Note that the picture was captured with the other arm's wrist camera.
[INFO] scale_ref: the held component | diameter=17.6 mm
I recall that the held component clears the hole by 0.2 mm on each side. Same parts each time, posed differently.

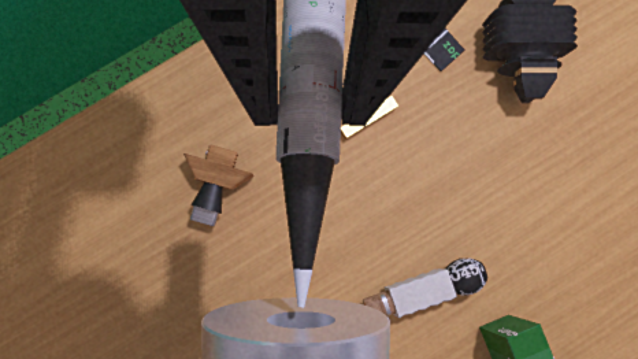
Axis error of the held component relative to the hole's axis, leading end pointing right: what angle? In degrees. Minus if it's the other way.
-3
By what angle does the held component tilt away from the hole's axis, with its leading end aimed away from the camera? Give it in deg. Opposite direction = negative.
-8

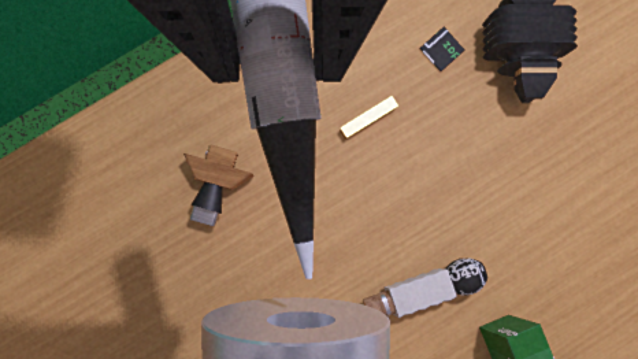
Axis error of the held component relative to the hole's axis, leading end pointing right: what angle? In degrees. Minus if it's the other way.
+8
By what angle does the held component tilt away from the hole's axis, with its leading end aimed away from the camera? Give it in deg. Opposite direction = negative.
+6

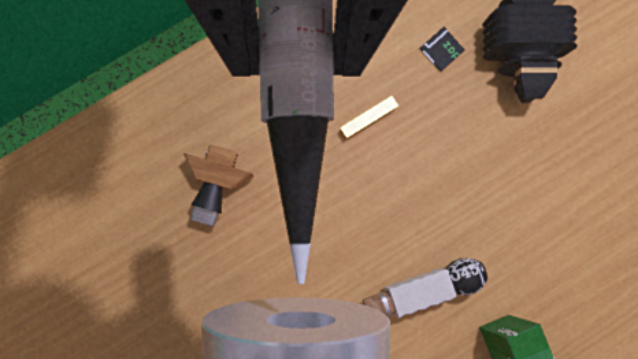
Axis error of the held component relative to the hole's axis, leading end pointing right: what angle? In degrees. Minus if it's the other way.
+1
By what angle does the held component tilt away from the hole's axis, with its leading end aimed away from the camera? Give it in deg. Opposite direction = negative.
+2

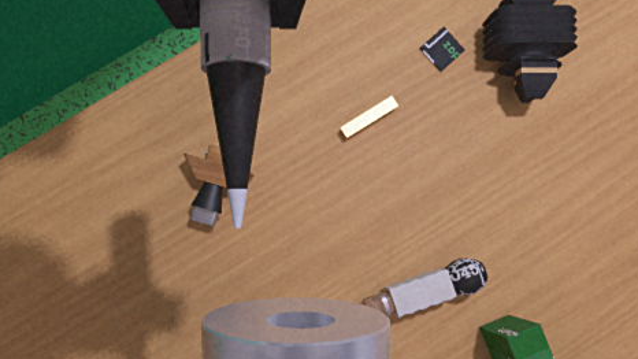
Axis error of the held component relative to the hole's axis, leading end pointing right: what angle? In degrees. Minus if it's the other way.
0
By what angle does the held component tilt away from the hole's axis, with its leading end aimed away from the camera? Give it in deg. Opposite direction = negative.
0

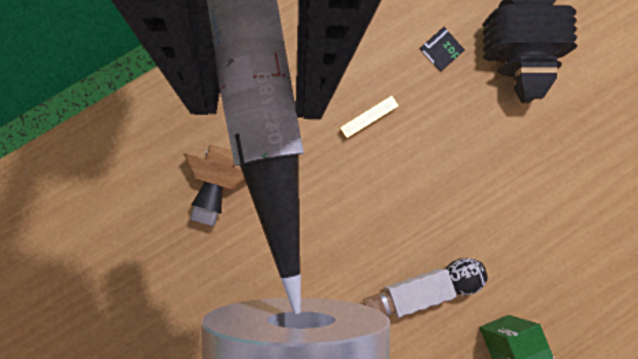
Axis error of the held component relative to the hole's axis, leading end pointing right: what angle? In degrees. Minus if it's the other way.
+10
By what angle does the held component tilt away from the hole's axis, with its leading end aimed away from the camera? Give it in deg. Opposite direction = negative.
+3

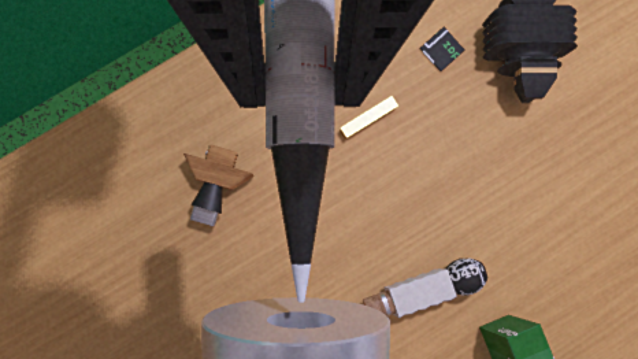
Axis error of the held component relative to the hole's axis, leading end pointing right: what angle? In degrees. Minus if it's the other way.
0
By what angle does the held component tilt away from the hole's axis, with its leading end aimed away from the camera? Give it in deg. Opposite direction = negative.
0

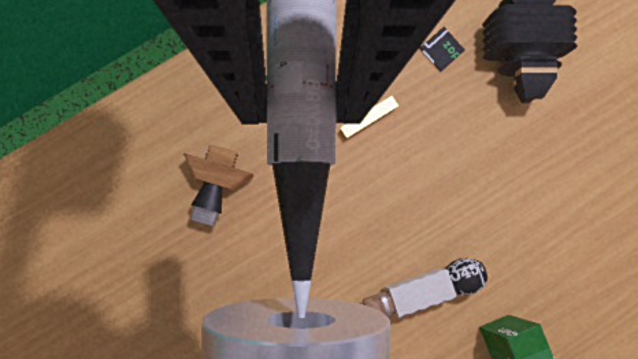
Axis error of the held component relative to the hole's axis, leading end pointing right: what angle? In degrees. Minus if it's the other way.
0
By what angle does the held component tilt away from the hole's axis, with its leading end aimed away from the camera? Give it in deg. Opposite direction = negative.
0

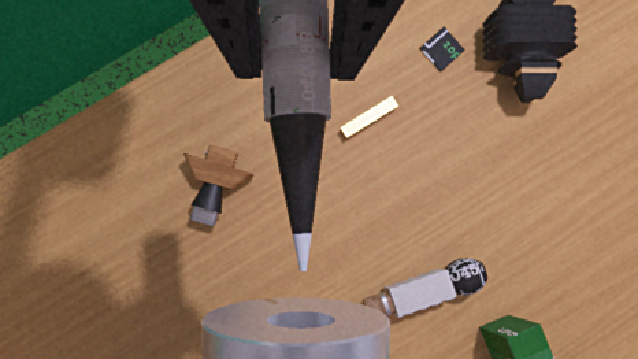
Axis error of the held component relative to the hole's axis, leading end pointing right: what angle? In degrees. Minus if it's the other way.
+2
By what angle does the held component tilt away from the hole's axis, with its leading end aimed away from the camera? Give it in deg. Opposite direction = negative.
0
